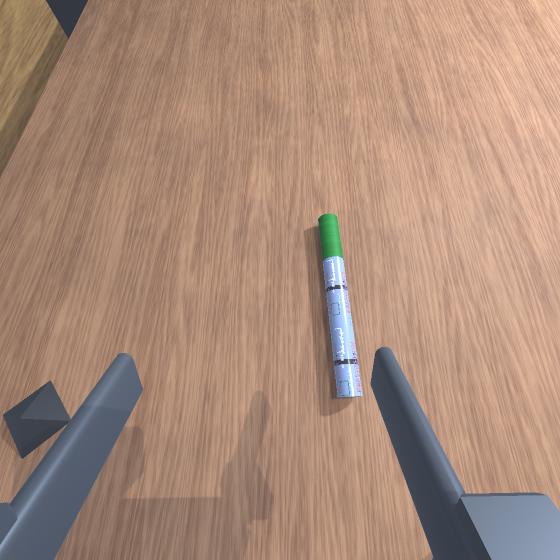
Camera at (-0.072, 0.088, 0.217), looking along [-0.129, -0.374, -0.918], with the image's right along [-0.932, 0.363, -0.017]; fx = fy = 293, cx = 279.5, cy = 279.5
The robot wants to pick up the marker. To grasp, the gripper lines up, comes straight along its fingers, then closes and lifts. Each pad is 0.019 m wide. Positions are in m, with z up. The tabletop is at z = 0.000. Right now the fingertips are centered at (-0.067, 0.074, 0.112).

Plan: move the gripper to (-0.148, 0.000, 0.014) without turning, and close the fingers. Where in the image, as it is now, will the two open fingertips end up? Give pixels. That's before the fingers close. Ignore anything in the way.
(282, 253) and (385, 251)

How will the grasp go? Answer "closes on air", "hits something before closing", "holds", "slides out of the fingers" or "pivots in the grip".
holds
